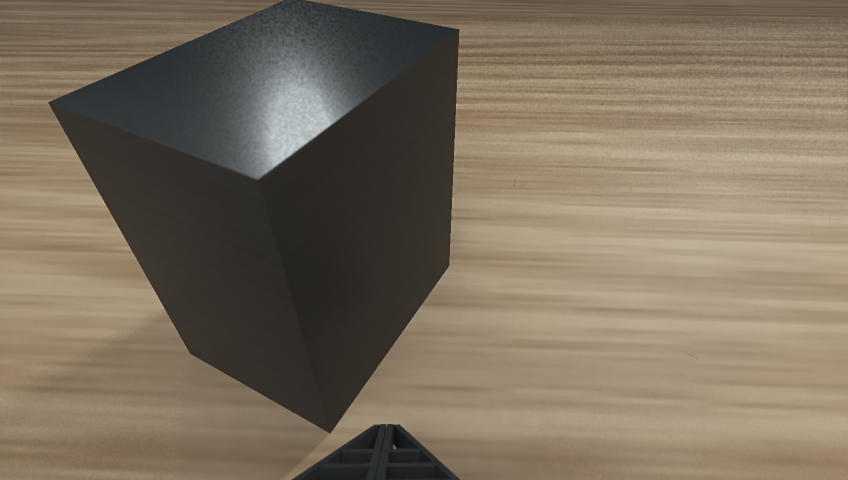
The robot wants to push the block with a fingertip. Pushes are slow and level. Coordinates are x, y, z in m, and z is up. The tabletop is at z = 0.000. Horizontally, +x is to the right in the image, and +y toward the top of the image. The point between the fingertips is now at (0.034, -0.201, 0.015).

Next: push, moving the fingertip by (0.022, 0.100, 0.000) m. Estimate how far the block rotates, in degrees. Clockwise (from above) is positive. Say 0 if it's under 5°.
-18

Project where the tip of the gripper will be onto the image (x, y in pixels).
(453, 201)

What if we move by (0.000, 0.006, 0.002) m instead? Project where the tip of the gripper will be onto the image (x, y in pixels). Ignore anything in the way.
(387, 410)

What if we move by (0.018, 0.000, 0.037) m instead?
(461, 354)

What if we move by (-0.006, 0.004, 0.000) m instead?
(364, 419)
